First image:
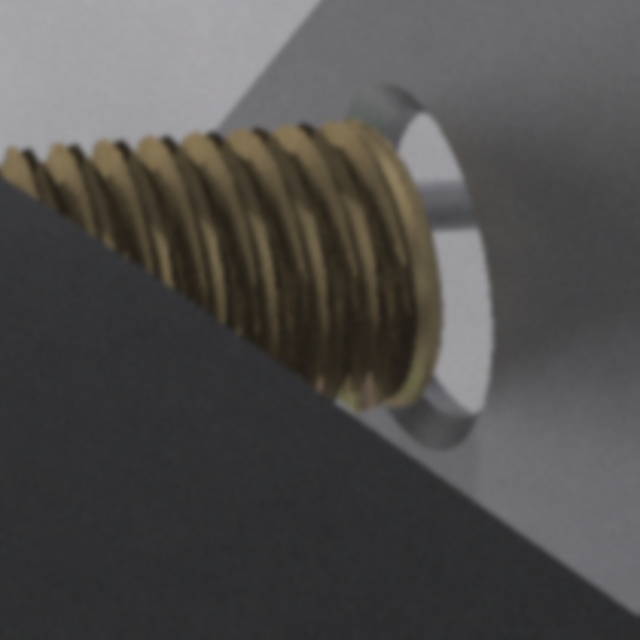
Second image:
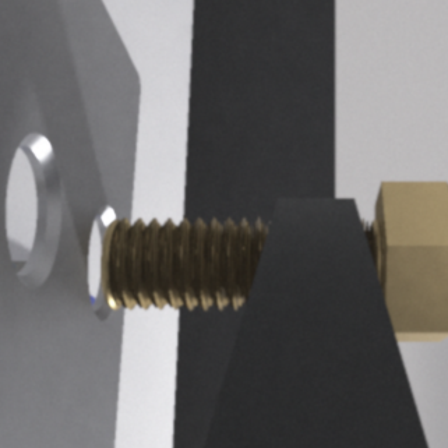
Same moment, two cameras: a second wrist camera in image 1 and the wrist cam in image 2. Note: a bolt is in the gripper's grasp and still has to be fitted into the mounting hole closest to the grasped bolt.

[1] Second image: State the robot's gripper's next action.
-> It's lined up and straight, so guide it straight in.
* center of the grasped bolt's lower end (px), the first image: (381, 260)
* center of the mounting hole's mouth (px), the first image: (403, 262)
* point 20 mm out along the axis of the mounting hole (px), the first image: (111, 282)
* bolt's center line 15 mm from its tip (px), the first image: (162, 277)
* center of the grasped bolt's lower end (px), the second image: (112, 263)
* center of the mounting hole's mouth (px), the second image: (105, 262)
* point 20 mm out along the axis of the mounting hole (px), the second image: (198, 263)
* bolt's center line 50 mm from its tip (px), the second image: (346, 263)
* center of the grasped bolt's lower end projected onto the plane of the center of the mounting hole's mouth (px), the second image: (105, 263)
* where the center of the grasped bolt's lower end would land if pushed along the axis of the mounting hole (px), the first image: (404, 258)
